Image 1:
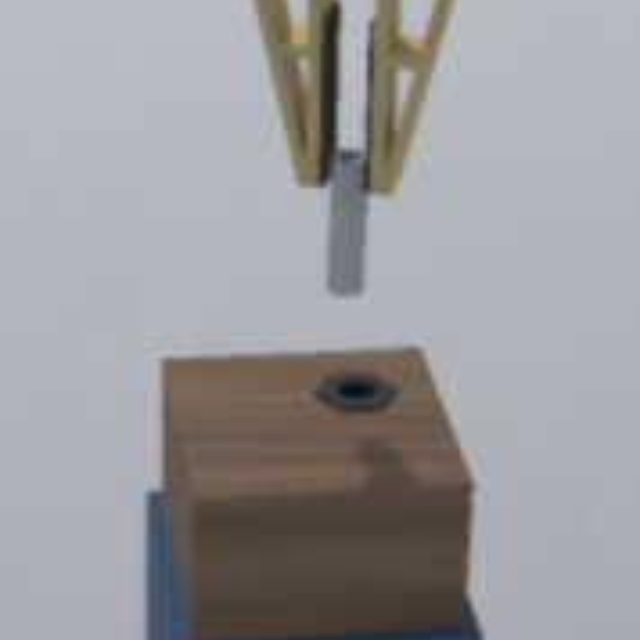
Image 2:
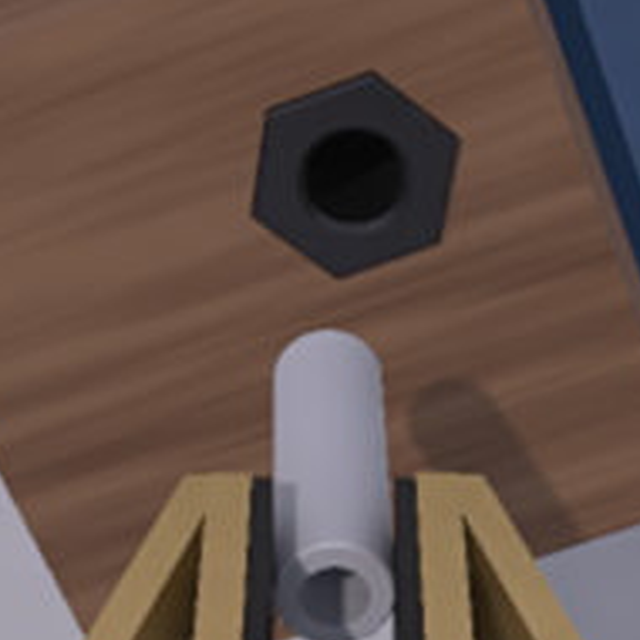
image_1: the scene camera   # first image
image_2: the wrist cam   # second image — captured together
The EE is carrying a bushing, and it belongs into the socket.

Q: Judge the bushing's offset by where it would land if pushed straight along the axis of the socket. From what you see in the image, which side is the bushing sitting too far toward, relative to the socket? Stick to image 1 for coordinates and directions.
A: The left
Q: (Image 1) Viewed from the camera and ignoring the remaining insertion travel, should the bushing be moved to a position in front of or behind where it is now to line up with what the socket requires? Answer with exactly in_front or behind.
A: behind
